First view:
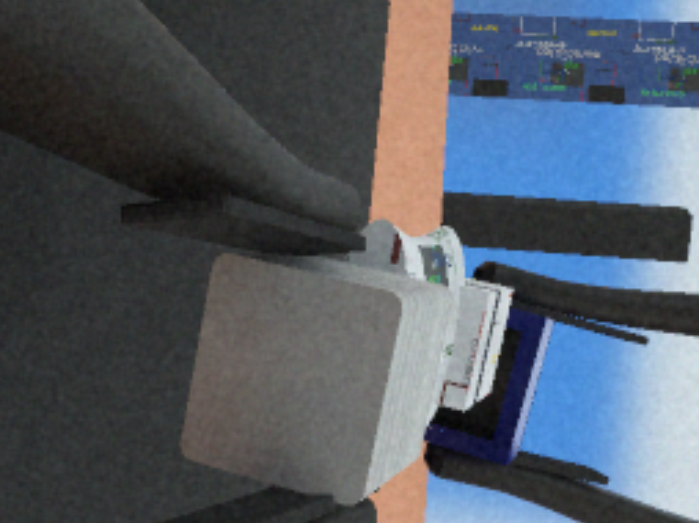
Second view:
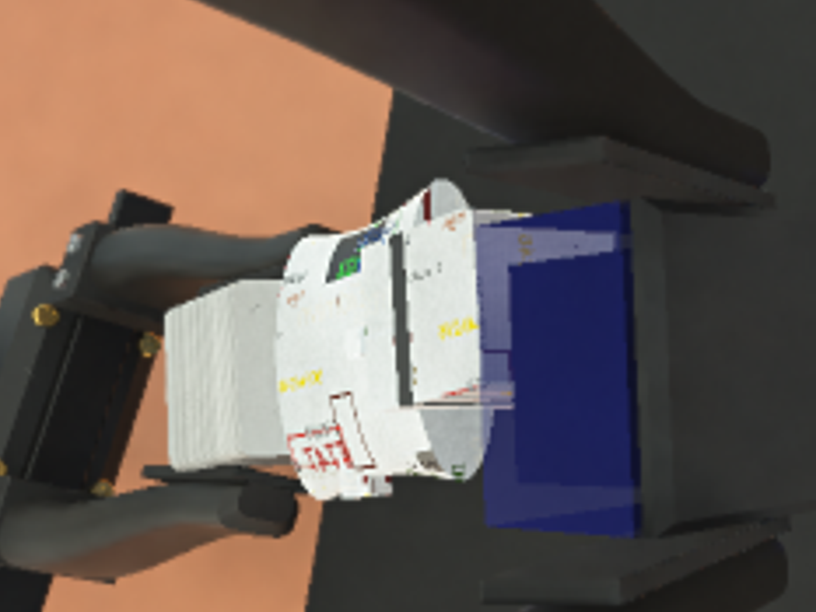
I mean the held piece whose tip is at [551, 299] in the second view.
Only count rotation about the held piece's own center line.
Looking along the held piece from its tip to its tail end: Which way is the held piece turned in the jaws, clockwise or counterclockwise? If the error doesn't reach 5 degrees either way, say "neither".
counterclockwise
